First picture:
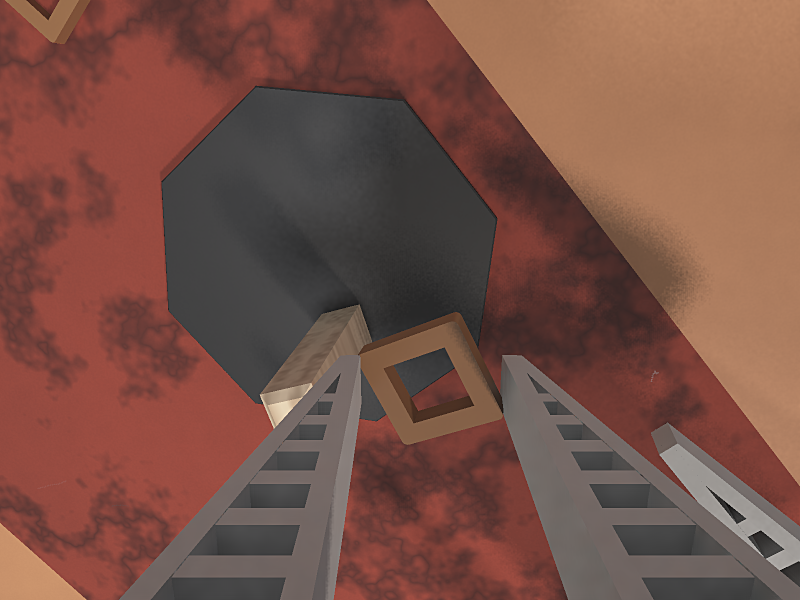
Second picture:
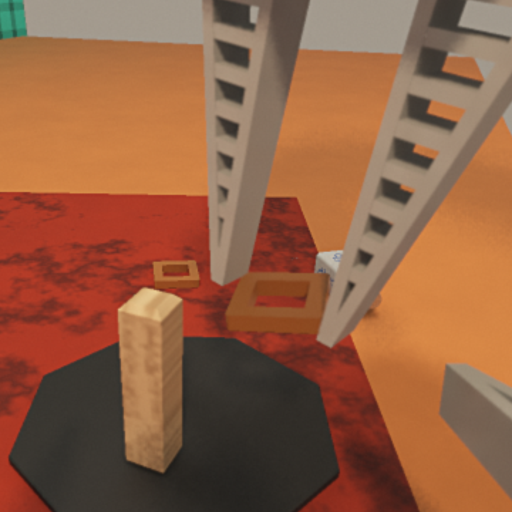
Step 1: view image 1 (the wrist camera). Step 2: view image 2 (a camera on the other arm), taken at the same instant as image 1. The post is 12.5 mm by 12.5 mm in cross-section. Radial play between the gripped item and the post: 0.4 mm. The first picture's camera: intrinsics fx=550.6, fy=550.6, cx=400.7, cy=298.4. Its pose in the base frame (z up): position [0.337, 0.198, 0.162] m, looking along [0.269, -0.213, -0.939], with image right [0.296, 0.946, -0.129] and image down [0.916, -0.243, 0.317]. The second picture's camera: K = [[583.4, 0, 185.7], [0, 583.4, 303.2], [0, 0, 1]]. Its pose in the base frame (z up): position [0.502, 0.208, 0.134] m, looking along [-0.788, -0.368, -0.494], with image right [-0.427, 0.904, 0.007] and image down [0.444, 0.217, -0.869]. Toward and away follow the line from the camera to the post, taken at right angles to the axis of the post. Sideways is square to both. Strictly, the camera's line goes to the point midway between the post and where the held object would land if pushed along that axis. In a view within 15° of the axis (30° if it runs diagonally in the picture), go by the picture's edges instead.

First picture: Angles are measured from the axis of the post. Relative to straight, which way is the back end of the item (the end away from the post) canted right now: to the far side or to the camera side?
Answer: Far side
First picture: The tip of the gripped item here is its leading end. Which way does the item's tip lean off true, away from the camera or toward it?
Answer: Toward
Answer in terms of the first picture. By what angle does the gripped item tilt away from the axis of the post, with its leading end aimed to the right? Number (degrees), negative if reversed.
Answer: +4
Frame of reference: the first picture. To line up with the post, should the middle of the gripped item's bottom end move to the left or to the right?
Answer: Left
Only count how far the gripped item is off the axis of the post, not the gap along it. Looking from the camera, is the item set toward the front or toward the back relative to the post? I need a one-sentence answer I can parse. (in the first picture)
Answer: It is set toward the front.
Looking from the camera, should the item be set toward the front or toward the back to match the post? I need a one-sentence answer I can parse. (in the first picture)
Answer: It should be set toward the back.
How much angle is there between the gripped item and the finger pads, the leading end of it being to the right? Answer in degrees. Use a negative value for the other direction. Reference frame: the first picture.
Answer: +14
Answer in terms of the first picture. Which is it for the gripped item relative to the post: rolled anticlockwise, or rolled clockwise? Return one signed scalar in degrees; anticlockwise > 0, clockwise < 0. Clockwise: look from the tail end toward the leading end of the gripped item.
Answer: +9
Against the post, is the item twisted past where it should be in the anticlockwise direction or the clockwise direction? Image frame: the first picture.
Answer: anticlockwise
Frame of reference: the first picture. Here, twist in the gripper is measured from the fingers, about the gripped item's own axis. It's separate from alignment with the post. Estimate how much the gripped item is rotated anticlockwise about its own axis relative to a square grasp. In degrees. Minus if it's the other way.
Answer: +27
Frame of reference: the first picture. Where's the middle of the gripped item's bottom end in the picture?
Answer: x=432, y=375
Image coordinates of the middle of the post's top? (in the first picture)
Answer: x=292, y=418
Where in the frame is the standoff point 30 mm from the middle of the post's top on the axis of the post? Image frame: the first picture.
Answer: x=235, y=511
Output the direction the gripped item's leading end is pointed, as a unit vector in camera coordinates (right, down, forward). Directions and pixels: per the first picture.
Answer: [0.24, -0.38, 0.89]
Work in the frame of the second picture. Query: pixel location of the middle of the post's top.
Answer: x=150, y=297
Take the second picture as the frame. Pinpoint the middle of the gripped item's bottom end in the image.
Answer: x=280, y=309
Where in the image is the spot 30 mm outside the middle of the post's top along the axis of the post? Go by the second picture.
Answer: x=147, y=186
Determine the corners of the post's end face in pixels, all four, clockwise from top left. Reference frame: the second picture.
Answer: x=128, y=301, x=144, y=287, x=172, y=294, x=157, y=308
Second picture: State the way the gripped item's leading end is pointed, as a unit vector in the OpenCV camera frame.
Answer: [0.13, 0.87, 0.48]
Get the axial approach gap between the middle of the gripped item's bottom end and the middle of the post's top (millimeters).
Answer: 3.0
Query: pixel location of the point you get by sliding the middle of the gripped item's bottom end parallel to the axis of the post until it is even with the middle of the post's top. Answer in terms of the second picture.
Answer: x=279, y=319
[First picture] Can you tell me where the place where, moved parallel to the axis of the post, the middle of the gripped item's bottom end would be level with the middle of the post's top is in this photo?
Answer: x=433, y=368
